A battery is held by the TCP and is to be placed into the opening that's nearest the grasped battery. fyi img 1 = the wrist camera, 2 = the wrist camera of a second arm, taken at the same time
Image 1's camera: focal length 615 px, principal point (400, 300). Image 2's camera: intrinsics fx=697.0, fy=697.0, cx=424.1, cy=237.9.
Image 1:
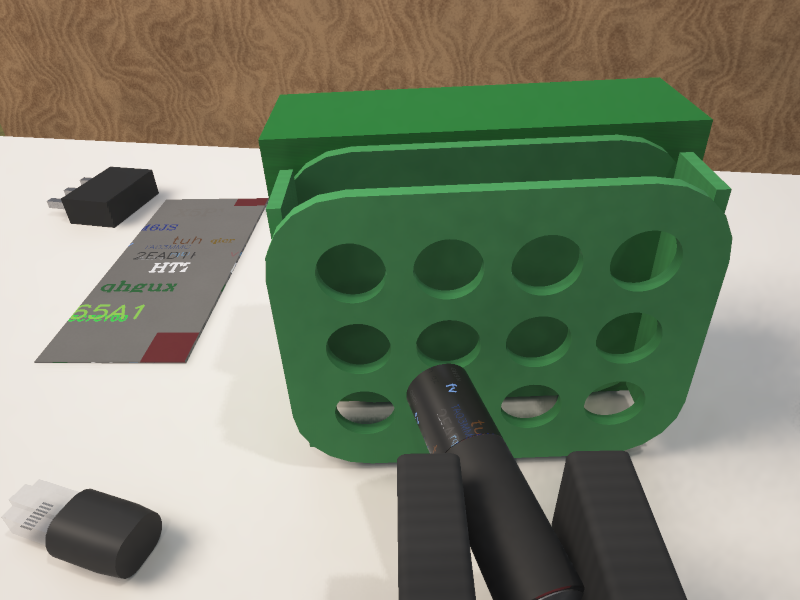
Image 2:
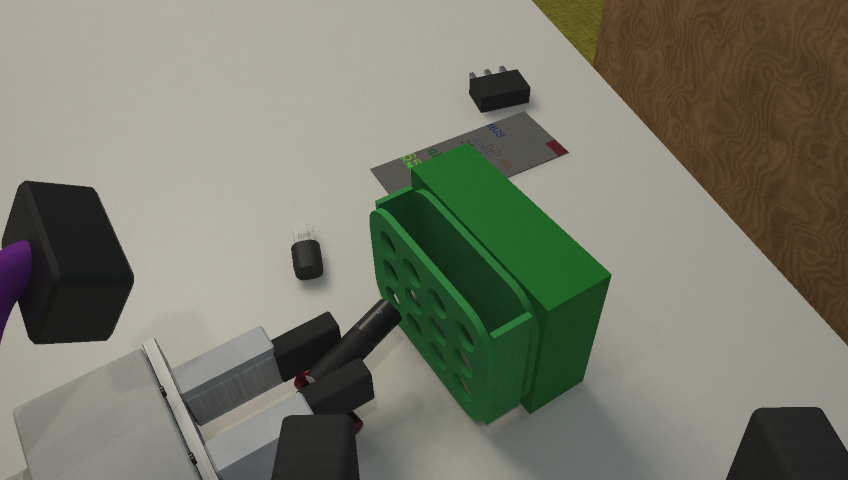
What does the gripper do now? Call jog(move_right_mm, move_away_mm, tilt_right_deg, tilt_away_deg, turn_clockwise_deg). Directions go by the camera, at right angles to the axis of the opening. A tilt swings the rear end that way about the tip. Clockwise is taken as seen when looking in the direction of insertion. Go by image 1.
jog(3.5, -2.3, -16, -7, 0)
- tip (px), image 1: (436, 386)
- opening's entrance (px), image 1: (448, 346)
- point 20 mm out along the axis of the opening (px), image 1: (456, 409)
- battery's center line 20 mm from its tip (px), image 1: (473, 460)
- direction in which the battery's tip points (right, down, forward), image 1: [-0.31, -0.61, 0.73]
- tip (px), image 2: (390, 309)
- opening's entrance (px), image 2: (413, 301)
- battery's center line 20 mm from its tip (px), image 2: (362, 338)
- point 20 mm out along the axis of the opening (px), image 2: (376, 320)
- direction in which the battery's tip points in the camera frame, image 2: [0.64, -0.63, 0.44]
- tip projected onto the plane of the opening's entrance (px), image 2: (409, 299)
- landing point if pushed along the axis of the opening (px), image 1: (434, 355)

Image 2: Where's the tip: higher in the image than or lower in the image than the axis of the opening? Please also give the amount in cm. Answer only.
0.1 cm higher

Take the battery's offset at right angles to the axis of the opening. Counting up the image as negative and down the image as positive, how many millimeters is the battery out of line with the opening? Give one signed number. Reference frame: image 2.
-1 mm

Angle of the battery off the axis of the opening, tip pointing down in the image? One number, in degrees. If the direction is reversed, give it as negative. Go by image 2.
-17
